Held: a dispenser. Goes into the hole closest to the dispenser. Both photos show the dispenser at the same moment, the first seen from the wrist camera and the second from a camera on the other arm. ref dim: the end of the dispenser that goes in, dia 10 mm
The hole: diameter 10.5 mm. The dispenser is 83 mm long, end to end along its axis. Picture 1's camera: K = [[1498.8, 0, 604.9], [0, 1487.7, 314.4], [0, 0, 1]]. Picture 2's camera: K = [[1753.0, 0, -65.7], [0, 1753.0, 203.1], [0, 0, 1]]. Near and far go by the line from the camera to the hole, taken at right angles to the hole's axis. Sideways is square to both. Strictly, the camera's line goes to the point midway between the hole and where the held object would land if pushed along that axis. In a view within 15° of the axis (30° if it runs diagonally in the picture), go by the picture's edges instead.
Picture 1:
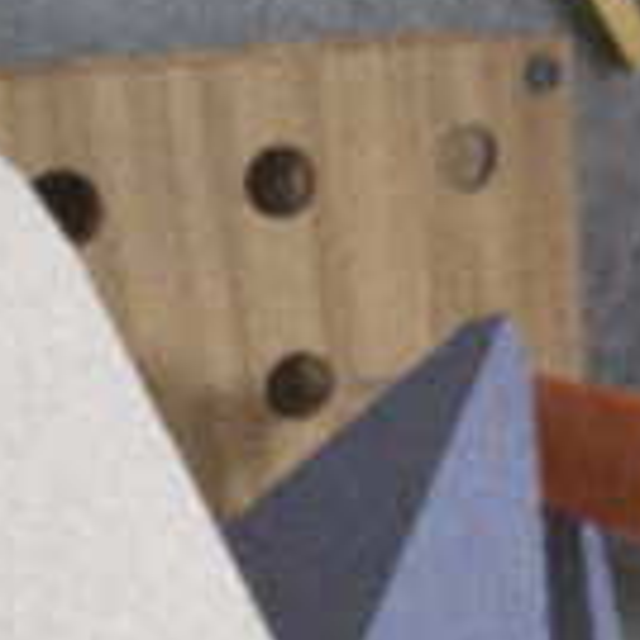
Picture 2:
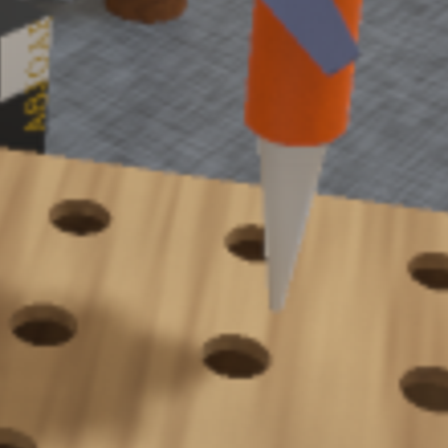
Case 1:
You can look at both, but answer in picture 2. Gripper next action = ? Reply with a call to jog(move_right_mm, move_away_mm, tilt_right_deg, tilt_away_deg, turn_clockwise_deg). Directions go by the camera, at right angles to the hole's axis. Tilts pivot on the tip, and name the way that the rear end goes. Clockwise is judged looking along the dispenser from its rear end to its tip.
jog(-4.8, -1.3, 2, -6, 0)

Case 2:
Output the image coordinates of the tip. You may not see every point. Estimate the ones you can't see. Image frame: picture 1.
(358, 383)

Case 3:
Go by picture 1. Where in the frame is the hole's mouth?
(299, 386)

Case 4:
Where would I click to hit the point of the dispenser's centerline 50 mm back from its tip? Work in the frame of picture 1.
(542, 437)

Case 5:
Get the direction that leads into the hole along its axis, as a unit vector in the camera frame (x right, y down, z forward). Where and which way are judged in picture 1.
[-0.58, -0.18, 0.80]

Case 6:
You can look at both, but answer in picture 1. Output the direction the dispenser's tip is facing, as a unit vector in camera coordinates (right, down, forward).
[-0.54, -0.08, 0.84]

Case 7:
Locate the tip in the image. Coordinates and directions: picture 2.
(275, 308)

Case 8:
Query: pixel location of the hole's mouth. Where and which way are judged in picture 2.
(235, 356)

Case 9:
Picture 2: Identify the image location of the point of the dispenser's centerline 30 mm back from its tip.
(294, 124)

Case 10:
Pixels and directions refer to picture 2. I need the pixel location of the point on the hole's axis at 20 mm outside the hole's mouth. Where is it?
(249, 249)

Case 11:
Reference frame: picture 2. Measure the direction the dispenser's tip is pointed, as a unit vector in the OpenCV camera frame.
[0.01, 0.88, 0.48]

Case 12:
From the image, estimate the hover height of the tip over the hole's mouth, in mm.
9.1 mm

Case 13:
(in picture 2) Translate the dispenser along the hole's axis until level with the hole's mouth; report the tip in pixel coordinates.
(268, 355)

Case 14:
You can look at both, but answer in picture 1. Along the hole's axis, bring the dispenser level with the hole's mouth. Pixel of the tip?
(329, 370)

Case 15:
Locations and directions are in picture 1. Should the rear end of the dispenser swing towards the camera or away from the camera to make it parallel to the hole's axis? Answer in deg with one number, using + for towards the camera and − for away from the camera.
-5

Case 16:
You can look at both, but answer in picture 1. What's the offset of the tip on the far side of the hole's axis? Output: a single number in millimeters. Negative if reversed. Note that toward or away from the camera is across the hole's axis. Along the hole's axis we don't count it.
3.1

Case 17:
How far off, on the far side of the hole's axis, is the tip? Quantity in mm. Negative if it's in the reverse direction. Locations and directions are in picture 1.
3.1
